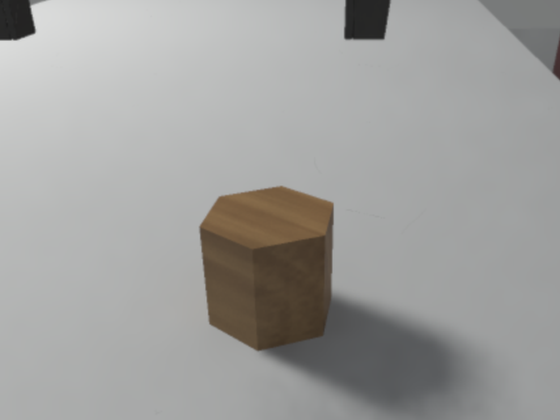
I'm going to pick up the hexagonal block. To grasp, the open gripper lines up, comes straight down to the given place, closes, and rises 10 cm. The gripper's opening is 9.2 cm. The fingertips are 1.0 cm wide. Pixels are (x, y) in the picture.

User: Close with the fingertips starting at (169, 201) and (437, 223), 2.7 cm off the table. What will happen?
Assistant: A finger catches its edge, and pushes it aside.
